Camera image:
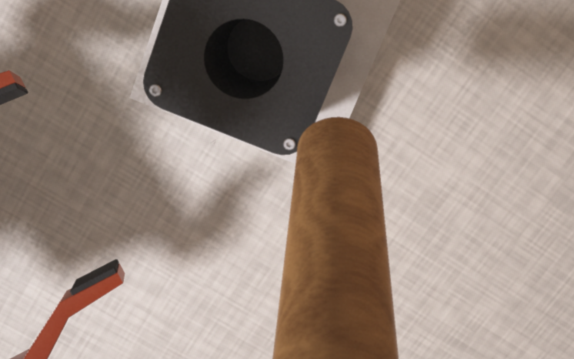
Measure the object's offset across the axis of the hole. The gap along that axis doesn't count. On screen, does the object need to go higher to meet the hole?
Yes

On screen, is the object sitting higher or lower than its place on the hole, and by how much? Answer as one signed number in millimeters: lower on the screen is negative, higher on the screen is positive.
-29.5 mm

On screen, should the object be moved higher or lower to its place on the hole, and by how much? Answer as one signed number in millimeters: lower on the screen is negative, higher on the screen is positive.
+29.5 mm

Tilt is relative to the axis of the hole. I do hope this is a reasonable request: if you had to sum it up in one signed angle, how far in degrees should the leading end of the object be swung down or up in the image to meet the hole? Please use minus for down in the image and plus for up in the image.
-18°

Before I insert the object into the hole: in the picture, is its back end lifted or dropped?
Dropped

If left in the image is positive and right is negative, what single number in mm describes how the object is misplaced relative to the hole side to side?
-31.8 mm

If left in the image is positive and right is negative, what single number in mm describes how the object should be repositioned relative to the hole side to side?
+31.8 mm

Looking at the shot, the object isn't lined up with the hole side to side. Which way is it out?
Right
